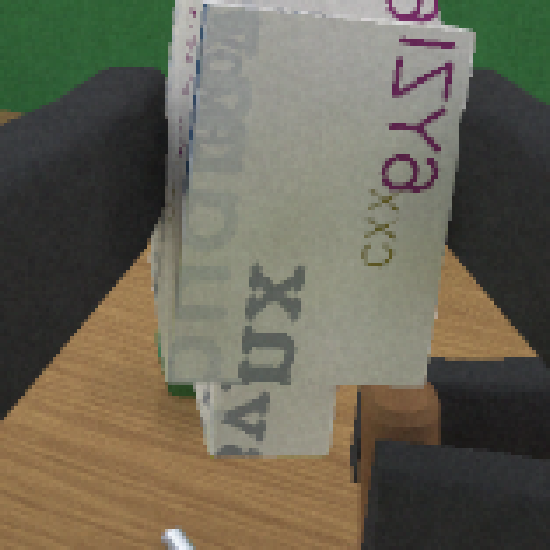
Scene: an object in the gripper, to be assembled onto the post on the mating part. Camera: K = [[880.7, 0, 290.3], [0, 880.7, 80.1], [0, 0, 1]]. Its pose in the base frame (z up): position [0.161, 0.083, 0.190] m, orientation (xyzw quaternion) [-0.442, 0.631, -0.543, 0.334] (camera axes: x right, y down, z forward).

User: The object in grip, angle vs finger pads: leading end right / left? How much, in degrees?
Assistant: 7° left

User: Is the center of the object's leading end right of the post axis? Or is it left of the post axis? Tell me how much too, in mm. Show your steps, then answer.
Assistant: Leading end at (257, 416), post at (400, 389)
Gap along the axis ≈ 1.4 mm
Pushed straight on, it lands at (257, 425)
Its miss has a component of 142.5 px left
Scale that way ≈ 7.03 px/mm
Offset = 142.5 / 7.03 = 20.3 mm
Final answer: 20.3 mm left

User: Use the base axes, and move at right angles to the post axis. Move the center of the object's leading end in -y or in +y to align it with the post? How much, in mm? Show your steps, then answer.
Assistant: Move right ≈ 20.3 mm, along [-0.43, -0.90, 0.06]
Move away from the camera ≈ 10.7 mm, along [0.90, -0.43, -0.01]
y: 20.3 × -0.9 + 10.7 × -0.43 = -22.9 mm
Final answer: 22.9 mm -y

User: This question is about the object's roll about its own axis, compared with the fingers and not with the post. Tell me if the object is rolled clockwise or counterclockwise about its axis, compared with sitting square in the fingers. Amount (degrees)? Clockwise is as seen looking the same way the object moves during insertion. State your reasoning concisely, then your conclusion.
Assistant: Across its leading end, its midline runs from (199, 416) to (313, 416)
Square in the fingers, that would run from (199, 409) to (314, 422)
So it's rolled about 12° counterclockwise
Final answer: 12° counterclockwise

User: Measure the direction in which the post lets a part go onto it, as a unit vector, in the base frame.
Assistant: [-0.04, -0.05, -1.00]

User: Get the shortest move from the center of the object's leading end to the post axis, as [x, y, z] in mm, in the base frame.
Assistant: [0.9, -22.9, 1.1]

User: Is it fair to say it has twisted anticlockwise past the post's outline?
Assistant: Yes

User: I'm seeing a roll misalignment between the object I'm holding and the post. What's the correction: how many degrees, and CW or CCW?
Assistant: 12° CW

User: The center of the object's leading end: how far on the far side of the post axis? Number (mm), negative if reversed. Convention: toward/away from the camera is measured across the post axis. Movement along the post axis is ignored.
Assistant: -10.7

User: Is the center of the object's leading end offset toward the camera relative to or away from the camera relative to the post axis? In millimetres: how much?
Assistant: 10.7 mm toward

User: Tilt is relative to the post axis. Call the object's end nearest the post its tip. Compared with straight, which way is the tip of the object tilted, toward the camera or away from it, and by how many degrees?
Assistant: Toward the camera, 3°

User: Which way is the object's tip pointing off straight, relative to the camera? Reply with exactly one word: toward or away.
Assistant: toward

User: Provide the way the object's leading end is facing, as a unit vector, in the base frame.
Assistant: [-0.03, 0.08, -1.00]

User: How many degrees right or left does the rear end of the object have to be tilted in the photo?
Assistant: 7° left.
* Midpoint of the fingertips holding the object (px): (297, 137)
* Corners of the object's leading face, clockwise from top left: (192, 379), (297, 381), (331, 458), (207, 458)
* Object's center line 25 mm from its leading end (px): (278, 240)
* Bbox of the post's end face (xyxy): [371, 368, 429, 411]
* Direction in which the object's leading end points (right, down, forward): [-0.12, 0.98, 0.13]
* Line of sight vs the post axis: 61°
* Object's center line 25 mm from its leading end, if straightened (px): (255, 242)
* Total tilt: 7°
